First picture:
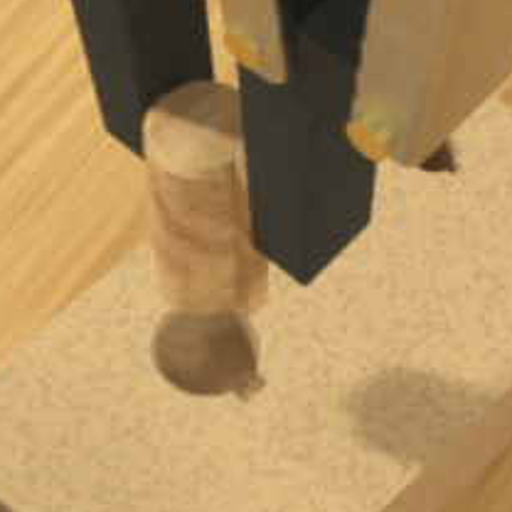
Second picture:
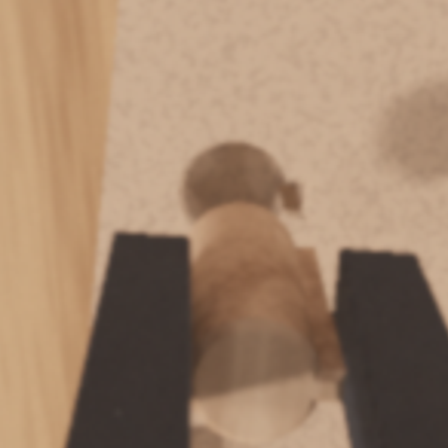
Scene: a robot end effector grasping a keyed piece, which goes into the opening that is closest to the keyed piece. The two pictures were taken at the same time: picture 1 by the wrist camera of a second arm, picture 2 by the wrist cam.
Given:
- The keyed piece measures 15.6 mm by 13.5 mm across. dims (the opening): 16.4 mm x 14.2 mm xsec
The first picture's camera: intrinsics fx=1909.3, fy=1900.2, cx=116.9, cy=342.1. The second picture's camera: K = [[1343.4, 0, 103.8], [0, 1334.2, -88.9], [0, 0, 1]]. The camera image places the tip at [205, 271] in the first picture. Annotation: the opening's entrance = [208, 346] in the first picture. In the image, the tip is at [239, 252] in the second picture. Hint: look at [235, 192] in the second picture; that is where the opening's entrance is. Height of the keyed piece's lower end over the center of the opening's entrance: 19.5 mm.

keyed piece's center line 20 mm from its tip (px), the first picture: [204, 183]
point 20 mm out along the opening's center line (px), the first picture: [207, 270]
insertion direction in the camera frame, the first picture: [0.05, 0.48, 0.87]
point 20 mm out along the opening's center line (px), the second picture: [242, 253]
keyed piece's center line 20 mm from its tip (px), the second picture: [248, 329]
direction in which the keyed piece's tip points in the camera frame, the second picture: [0.05, -0.16, 0.99]
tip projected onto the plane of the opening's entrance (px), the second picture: [233, 193]
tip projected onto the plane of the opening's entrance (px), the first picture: [206, 346]
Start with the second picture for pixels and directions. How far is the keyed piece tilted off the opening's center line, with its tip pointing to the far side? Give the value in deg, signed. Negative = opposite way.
0
